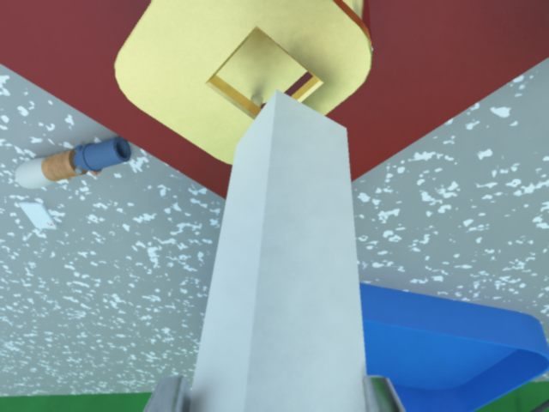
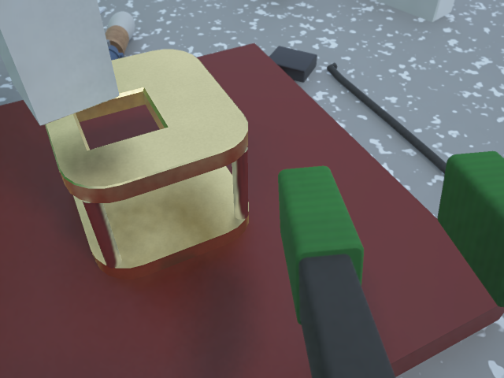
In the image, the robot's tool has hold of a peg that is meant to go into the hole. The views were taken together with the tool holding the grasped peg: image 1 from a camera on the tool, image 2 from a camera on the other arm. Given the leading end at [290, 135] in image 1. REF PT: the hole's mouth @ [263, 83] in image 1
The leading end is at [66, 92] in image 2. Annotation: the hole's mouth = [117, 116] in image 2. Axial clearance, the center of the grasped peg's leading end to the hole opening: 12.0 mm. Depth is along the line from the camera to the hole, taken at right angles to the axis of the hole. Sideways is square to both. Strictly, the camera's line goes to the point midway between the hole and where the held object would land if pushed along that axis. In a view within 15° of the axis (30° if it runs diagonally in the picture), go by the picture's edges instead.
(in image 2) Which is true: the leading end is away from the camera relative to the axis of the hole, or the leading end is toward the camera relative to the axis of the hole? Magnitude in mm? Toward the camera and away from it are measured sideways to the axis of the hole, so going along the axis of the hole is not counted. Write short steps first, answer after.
Image 2: leading end at [66, 92], hole at [117, 116]
Image 1: leading end at [290, 135], hole at [263, 83]
Let g be the gap along the axis, d the offset away from image 2's camera, and s the offset to the right in image 2
s ≈ -12.1 mm
In image 2 it looks 9.3 mm out along the axis: 0.82 g + 0.57 d + 0.03 s = 9.3
In image 1 it looks 10.3 mm across the axis (right is positive): -0.56 d - 0.83 s = 10.3
Solving: g = 12.1 mm, d = -0.5 mm
So: 0.5 mm toward

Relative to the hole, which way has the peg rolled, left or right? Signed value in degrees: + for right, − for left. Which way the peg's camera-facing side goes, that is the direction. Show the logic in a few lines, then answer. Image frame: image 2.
Across its leading end, its midline runs from [30, 105] to [100, 80]
Matched to the hole, that would run from [29, 101] to [102, 83]
So it's rolled about 10° right
So: 10

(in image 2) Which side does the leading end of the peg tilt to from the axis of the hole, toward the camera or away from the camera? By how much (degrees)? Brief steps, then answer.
If it were straight, the peg would be seen about 59° from end-on
It's seen about 56° from end-on
Its rear end leans 59 - 56 = 3° toward the camera, so its leading end points away from the camera
So: 3° away

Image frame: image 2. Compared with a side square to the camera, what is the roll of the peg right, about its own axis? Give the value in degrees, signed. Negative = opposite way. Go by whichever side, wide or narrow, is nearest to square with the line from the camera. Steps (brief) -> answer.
Across its leading end, its midline runs from [30, 105] to [100, 80]
Square to the camera, that would run from [28, 101] to [102, 83]
So it's rolled about 11° right
So: 11

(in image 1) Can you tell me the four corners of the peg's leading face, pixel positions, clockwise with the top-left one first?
[278, 91], [341, 126], [300, 172], [241, 142]

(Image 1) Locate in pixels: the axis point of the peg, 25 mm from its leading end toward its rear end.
[286, 199]

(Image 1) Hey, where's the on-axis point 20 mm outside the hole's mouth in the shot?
[253, 128]

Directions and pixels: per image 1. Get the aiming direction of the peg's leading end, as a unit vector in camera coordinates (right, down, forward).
[0.06, -0.73, 0.68]

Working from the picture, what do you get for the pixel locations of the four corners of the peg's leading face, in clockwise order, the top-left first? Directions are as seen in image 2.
[18, 86], [86, 64], [115, 98], [43, 125]

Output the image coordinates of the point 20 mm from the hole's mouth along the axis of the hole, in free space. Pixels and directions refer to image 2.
[103, 57]

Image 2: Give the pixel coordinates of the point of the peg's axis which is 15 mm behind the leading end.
[50, 44]

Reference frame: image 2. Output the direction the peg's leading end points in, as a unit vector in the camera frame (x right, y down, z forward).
[-0.02, 0.67, 0.74]

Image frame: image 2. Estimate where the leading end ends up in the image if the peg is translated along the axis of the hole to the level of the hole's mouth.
[77, 126]

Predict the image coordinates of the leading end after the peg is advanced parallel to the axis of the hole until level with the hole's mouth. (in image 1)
[293, 108]

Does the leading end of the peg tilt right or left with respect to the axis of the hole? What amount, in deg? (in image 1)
2° left

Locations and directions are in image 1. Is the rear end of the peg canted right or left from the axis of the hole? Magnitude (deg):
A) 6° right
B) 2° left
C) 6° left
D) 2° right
D
